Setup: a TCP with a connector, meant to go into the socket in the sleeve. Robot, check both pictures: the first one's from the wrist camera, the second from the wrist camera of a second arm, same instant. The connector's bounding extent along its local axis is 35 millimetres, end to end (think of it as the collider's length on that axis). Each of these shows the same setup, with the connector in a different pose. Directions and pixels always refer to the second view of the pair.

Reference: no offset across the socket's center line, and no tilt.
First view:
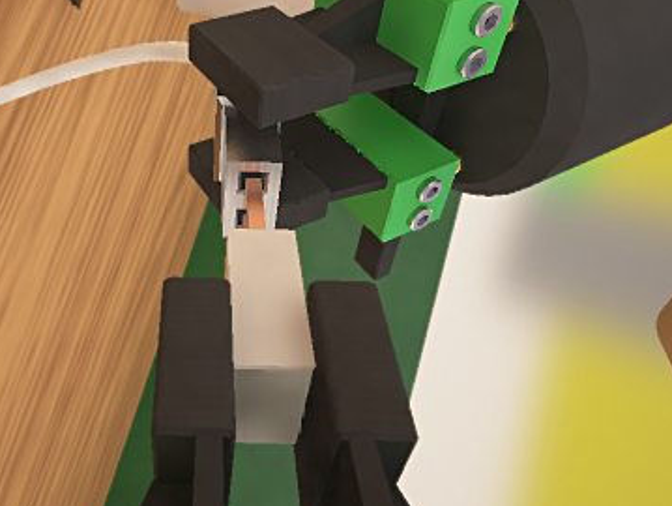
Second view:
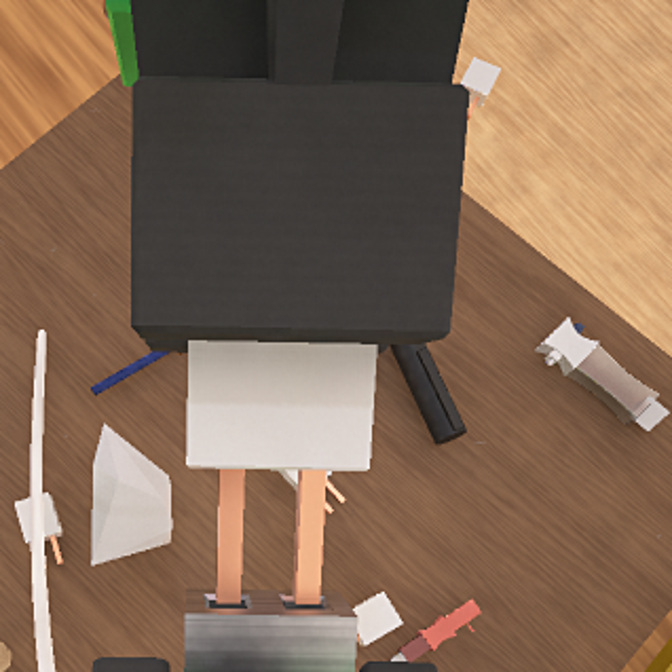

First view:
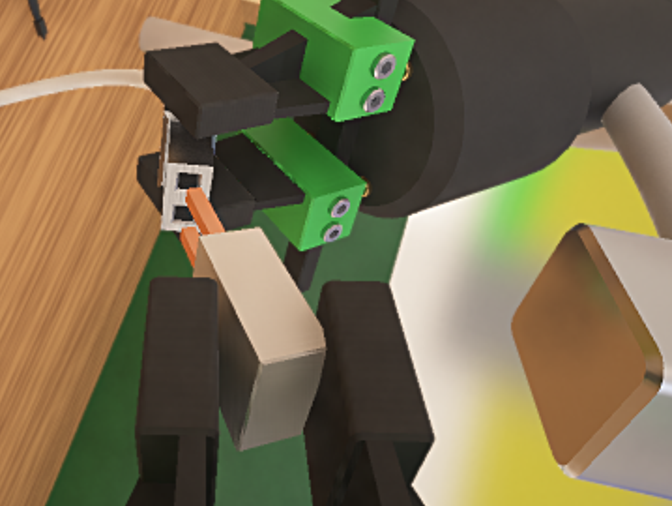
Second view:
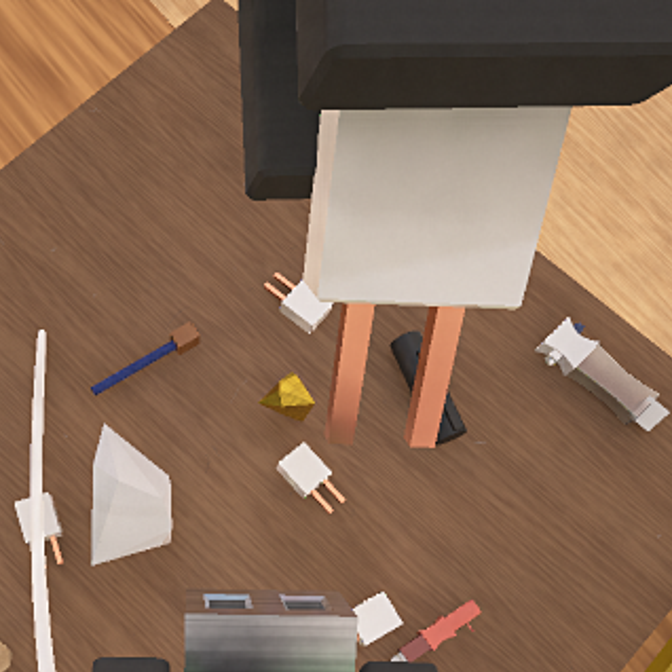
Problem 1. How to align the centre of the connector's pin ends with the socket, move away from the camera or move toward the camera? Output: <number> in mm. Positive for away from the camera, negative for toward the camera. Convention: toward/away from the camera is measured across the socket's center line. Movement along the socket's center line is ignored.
-2
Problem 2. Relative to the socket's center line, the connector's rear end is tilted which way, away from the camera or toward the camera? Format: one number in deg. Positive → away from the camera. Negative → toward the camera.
-18
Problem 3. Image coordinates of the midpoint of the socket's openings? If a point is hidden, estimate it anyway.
(266, 601)
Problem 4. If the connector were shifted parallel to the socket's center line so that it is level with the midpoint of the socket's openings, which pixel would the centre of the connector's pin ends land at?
(368, 602)
